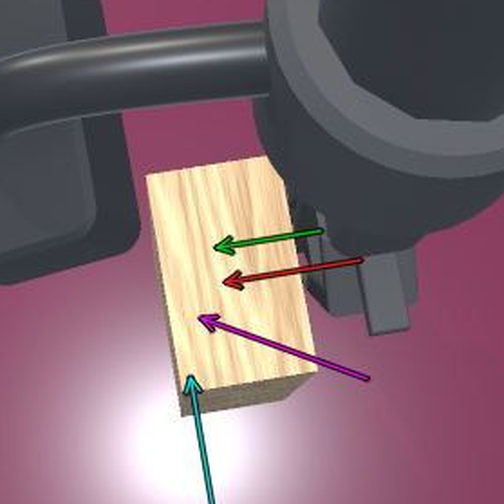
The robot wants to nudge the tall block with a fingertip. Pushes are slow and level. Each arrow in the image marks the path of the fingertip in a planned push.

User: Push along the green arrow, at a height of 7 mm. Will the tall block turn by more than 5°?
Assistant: Yes
